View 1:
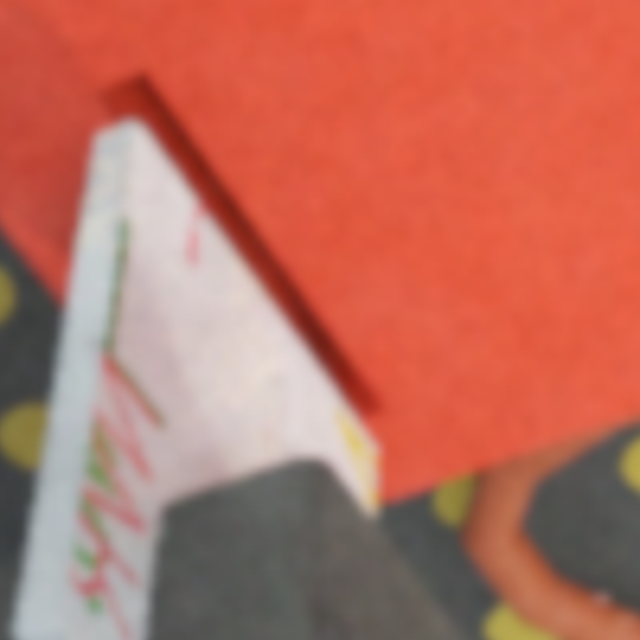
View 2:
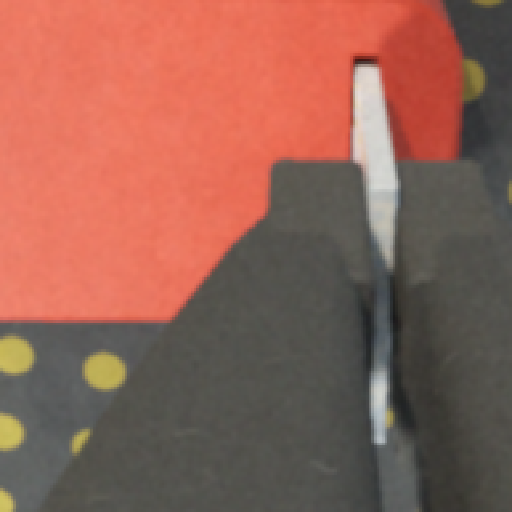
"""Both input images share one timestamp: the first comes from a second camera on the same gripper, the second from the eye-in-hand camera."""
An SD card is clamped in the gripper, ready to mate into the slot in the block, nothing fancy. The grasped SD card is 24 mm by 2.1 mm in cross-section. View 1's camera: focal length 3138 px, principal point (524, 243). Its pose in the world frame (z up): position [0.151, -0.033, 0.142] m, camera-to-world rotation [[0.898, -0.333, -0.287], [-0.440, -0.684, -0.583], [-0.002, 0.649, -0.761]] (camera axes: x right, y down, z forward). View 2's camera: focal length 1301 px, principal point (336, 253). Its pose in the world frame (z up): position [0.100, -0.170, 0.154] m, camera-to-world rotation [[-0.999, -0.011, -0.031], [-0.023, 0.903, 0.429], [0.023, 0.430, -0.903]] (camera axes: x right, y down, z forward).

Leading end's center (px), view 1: (243, 297)
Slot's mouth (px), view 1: (246, 258)
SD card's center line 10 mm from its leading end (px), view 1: (228, 439)
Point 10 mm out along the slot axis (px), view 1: (232, 396)
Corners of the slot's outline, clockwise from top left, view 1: (92, 91), (145, 70), (388, 411), (339, 429)
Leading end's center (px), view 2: (363, 176)
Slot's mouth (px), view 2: (362, 166)
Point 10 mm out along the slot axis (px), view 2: (366, 203)
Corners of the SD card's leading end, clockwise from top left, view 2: (356, 66), (377, 66), (369, 278), (350, 278)
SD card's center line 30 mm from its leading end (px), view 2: (377, 309)
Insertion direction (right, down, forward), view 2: [-0.02, -0.43, 0.90]
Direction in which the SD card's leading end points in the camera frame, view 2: [-0.02, -0.43, 0.90]
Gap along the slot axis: 2.9 mm
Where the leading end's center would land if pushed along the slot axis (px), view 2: (362, 166)
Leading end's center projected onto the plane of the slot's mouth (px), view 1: (247, 259)
